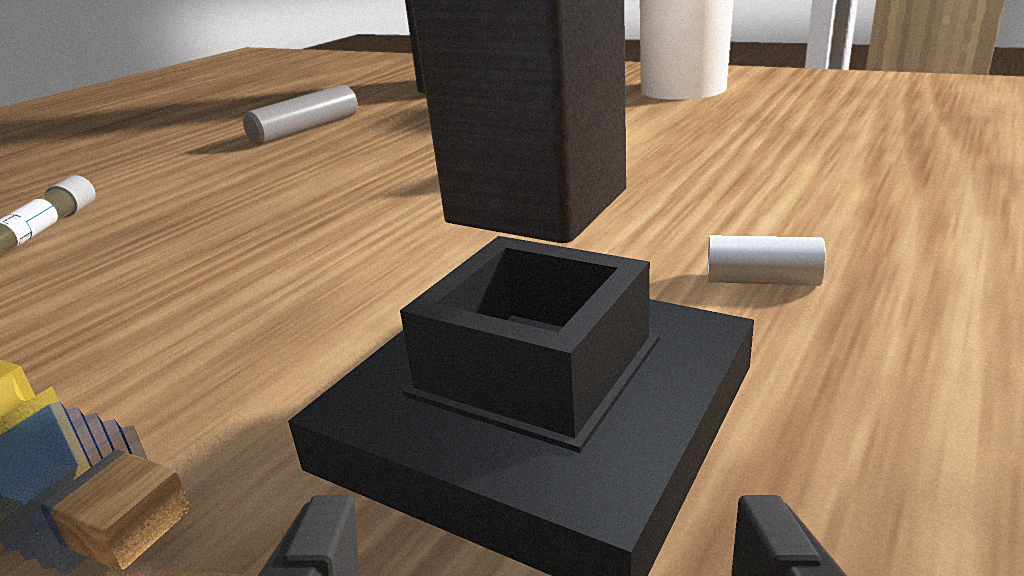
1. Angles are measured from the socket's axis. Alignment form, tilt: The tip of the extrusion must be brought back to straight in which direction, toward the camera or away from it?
The tip must be brought back 2° toward the camera.

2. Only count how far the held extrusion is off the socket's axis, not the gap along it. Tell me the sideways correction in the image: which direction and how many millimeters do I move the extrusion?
Left, 3.1 mm

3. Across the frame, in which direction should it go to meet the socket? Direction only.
left

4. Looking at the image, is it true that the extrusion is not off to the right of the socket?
No
